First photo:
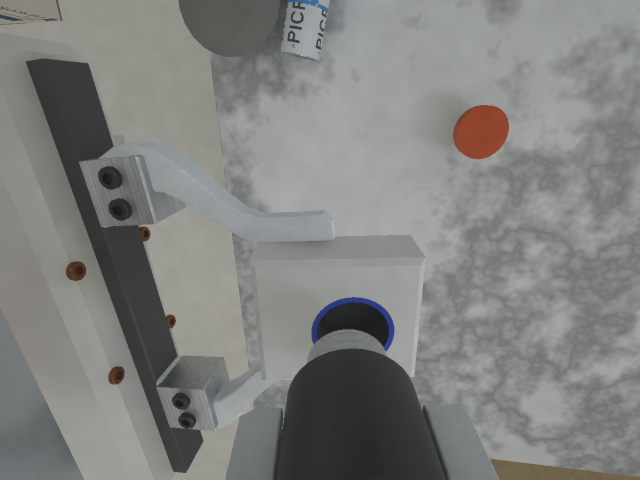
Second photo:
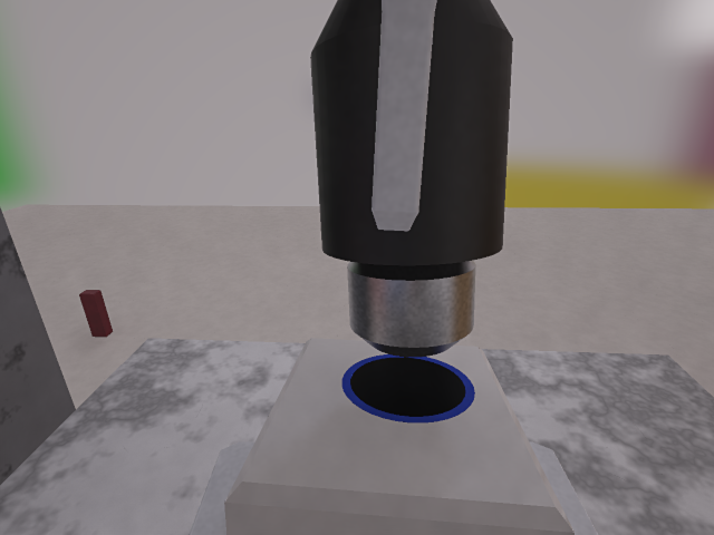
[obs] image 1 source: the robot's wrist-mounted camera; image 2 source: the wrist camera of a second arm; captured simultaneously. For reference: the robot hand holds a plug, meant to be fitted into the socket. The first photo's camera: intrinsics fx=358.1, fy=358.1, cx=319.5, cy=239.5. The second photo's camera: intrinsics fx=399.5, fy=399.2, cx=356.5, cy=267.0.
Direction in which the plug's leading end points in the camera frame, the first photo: [0.01, -0.32, 0.95]
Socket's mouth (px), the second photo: (407, 383)
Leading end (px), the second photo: (410, 338)
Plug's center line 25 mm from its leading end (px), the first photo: (356, 454)
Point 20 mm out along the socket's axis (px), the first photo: (361, 395)
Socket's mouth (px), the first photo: (352, 333)
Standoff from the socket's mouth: 8.6 mm
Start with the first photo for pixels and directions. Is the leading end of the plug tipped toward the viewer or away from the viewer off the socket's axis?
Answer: Away
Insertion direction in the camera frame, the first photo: [0.00, -0.37, 0.93]
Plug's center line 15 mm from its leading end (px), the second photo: (409, 237)
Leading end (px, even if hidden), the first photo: (346, 356)
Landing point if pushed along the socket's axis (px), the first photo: (344, 333)
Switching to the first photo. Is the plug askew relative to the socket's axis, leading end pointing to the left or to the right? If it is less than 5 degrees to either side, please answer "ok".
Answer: ok
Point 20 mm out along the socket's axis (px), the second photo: (413, 259)
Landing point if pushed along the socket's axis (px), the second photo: (407, 390)
